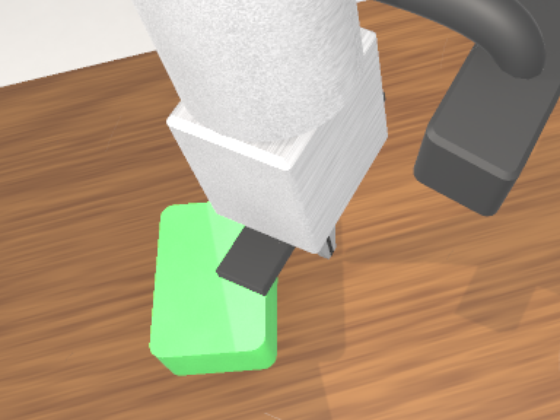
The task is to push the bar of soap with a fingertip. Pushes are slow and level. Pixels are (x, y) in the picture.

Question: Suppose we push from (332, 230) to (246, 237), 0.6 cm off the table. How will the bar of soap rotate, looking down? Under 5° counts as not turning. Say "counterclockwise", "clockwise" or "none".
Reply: counterclockwise
